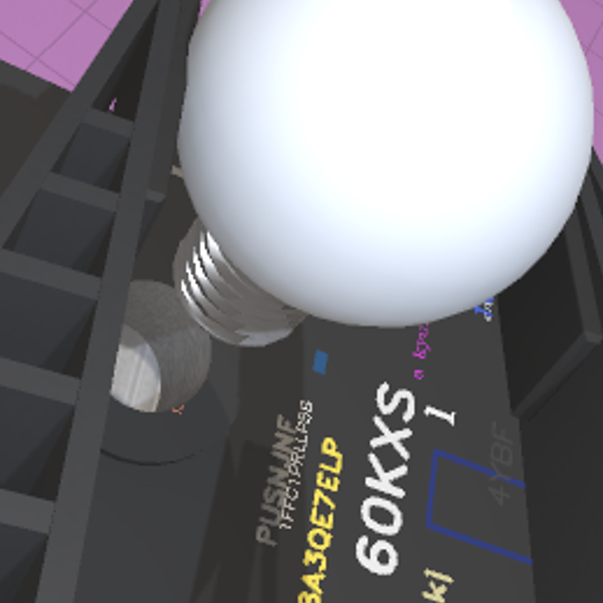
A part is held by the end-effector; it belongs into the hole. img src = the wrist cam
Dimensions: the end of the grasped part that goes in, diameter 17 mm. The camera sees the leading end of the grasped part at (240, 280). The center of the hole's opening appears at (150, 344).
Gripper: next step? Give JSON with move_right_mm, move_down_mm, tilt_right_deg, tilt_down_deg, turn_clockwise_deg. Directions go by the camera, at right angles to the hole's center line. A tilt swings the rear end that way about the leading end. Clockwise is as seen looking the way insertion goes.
{"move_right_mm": 2.6, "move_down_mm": -2.5, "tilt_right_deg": 8, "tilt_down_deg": 2, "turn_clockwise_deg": 0}
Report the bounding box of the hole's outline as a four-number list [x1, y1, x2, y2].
[86, 280, 210, 412]
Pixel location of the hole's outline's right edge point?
(211, 356)
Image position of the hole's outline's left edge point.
(87, 331)
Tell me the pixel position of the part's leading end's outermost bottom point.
(238, 343)
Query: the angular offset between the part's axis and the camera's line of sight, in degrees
30
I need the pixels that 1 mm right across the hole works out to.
6.9
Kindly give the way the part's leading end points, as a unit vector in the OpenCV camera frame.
[-0.40, 0.52, 0.75]
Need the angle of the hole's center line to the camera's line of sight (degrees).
29
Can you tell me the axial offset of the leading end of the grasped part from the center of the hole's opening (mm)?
32
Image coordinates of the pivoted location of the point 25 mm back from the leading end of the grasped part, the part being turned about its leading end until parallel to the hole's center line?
(355, 197)
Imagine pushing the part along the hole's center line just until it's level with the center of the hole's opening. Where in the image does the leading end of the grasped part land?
(131, 359)
